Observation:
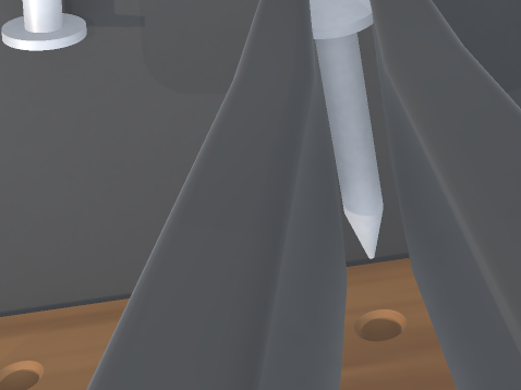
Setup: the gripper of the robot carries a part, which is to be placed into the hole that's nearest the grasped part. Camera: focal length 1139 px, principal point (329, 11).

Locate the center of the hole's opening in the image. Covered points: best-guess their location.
(380, 325)
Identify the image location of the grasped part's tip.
(371, 256)
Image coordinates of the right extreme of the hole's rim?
(400, 322)
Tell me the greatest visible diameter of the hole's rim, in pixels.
41
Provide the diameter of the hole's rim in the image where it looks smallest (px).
24
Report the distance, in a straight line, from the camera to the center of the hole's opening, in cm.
12.2 cm
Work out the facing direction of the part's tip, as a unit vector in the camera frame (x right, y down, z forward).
[0.15, 0.90, 0.41]
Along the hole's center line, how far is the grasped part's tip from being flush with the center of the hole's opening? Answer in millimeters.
10.0 mm
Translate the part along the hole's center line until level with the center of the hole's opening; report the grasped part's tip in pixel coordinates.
(384, 342)
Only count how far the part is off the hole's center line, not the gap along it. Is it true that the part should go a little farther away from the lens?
Yes
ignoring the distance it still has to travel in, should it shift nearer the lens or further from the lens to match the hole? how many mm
further from the lens, 3.0 mm
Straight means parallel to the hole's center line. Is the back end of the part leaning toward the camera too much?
Yes
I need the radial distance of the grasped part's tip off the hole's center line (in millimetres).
3.0
